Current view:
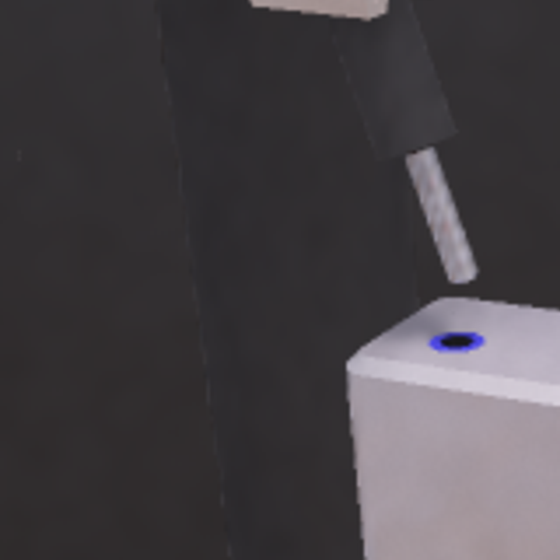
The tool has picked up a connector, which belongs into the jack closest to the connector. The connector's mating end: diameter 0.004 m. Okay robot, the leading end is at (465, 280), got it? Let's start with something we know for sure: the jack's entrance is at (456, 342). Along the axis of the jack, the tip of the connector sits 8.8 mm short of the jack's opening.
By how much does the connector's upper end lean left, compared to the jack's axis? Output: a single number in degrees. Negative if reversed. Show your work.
Leading end at (465, 280)
30 mm back along its center line: (383, 53)
If it were straight, that would be at (449, 46)
The difference has a component of 66.1 px left
At about 8.11 px/mm, that's 66.1 / 8.11 = 8.2 mm
Its upper end leans asin(8.2 / 30) = 16° that way, so its leading end points right
Answer: 16
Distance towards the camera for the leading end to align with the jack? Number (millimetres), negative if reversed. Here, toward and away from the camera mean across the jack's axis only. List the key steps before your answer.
Leading end at (465, 280), jack at (456, 342)
Gap along the axis ≈ 8.8 mm
Pushed straight in, it lands at (469, 343)
Its miss has a component of 2.3 px closer to the camera
Scale that way ≈ 2.68 px/mm
Offset = 2.3 / 2.68 = 0.9 mm
Answer: -0.9
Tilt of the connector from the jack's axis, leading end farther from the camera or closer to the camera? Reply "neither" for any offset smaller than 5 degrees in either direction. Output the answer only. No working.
closer
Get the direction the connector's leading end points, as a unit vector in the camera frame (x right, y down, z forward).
[0.31, 0.90, 0.31]
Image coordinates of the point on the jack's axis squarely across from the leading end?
(452, 278)
